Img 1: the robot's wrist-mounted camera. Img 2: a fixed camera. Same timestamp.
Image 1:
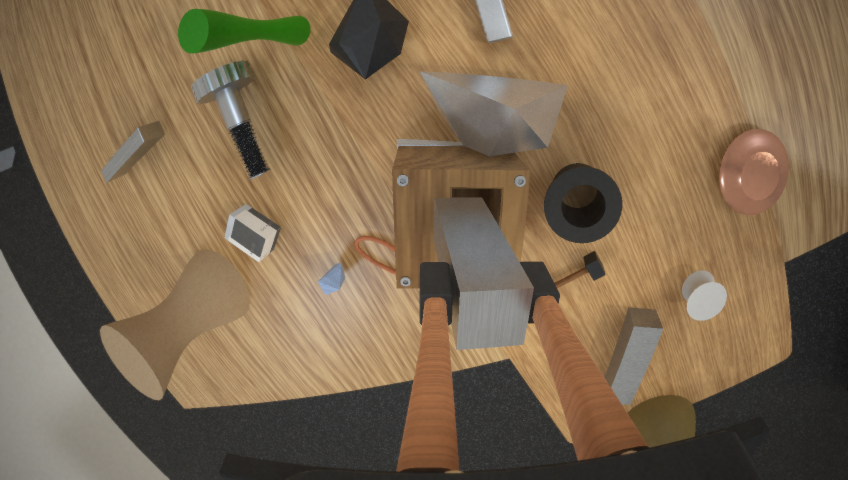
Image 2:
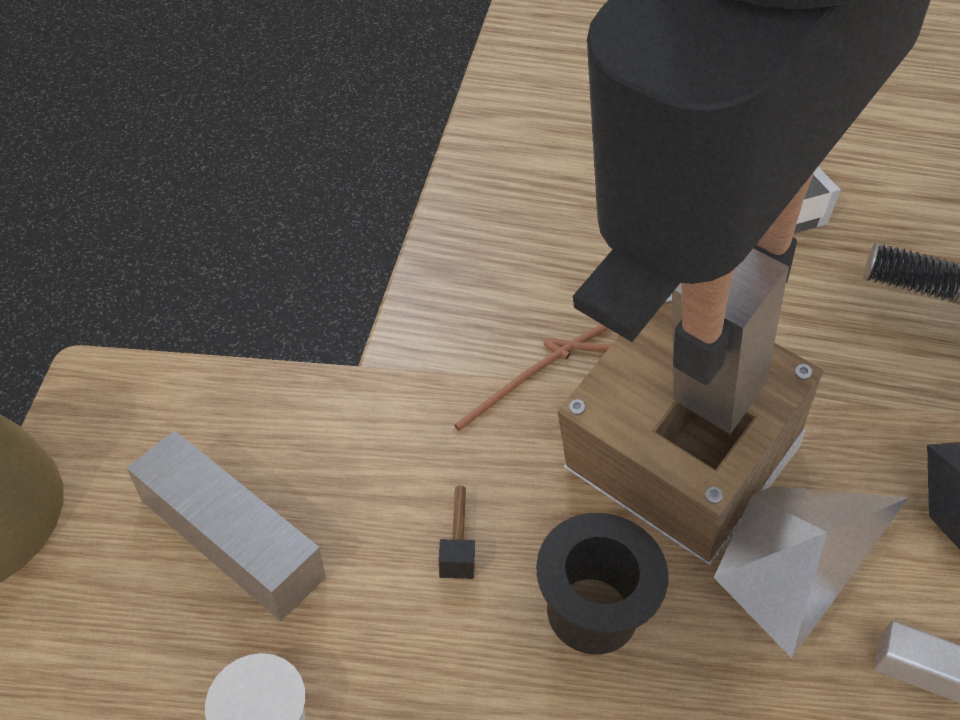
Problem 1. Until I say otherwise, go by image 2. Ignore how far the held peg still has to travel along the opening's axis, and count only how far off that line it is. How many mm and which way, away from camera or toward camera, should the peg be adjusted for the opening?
10 mm toward the camera.
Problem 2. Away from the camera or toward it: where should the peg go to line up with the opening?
Toward it
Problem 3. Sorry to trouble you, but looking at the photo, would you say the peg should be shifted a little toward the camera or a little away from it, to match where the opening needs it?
toward
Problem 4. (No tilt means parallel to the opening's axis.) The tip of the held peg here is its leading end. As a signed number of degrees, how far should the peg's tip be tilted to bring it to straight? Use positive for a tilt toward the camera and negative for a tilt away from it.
+4°
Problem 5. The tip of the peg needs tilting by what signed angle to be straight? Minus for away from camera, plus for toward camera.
+4°
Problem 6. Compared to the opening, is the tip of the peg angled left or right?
Right.
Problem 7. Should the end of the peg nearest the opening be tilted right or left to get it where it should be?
left
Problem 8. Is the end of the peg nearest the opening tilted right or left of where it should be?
right
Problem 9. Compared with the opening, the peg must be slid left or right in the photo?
Left
